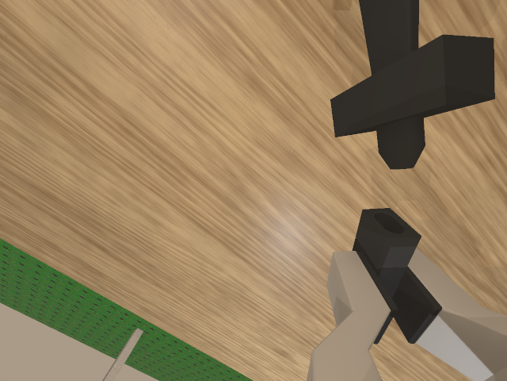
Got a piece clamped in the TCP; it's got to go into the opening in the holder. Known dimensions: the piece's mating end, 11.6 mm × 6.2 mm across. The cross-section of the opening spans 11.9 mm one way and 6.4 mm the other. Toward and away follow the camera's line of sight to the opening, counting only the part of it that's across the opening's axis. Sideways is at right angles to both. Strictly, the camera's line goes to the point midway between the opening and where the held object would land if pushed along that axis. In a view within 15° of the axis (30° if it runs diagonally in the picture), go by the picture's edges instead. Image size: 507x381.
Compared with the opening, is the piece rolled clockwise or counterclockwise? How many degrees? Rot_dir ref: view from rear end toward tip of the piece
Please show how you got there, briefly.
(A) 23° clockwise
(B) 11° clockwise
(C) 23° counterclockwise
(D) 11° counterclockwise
Across its tip, its midline runs from (391, 168) to (412, 167)
Matched to the opening, that would run from (394, 168) to (409, 168)
So it's rolled about 23° counterclockwise
Answer: C
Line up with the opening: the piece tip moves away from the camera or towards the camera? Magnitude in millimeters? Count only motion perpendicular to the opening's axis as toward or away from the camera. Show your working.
Tip at (401, 168), opening at (388, 221)
Gap along the axis ≈ 20.5 mm
Pushed straight in, it lands at (383, 222)
Its miss has a component of 2.3 px towards the camera
Scale that way ≈ 1.54 px/mm
Offset = 2.3 / 1.54 = 1.5 mm
Answer: Away, 1.5 mm
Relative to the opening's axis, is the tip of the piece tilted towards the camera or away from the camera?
Towards
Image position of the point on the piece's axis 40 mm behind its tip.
(389, 24)
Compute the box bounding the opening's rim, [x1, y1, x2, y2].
[373, 211, 405, 232]
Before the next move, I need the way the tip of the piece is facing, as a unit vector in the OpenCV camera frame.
[0.18, 0.98, 0.12]
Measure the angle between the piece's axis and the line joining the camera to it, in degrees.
83°
